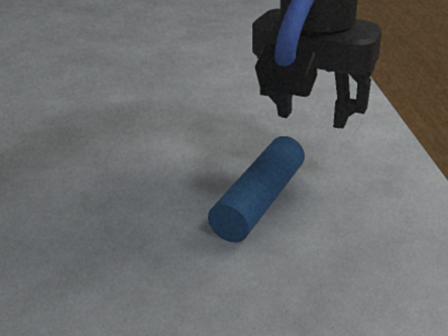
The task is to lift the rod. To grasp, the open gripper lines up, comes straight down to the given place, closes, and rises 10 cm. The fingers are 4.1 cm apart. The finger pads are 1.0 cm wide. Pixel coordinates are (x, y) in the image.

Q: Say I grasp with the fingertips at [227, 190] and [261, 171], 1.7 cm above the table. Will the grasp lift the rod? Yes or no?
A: No
